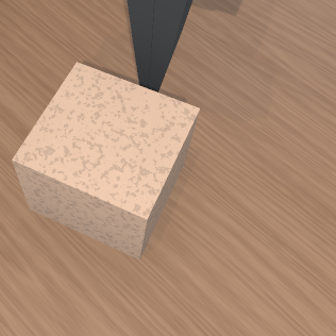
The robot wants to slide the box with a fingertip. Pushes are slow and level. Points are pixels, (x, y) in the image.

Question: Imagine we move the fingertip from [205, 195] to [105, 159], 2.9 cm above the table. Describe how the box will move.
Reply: It slides along with almost no turn.
